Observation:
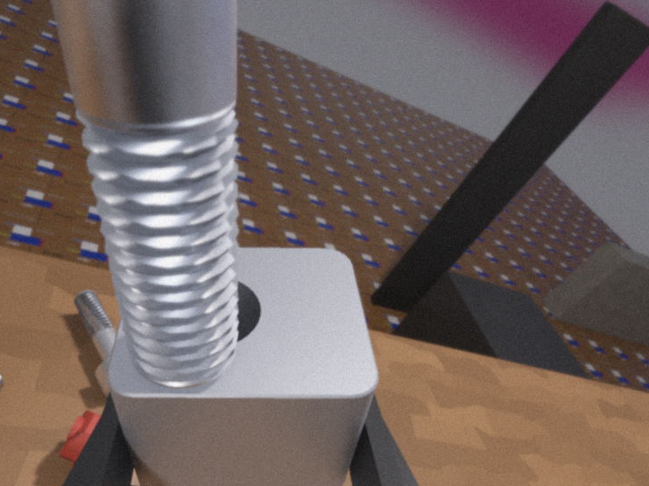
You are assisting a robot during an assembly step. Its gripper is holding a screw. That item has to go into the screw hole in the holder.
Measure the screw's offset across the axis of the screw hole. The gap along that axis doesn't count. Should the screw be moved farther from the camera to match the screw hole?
Yes
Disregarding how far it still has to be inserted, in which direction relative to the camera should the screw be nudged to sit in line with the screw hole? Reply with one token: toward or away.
away
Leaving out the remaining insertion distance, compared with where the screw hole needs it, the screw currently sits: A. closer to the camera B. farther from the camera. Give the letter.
A
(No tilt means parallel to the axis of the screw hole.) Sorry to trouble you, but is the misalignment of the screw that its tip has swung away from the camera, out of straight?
No
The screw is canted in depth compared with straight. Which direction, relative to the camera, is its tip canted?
Toward the camera
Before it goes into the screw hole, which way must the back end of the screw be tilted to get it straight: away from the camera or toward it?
The back end must be tilted 2.5° toward the camera.
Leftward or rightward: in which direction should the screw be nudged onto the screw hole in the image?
Rightward
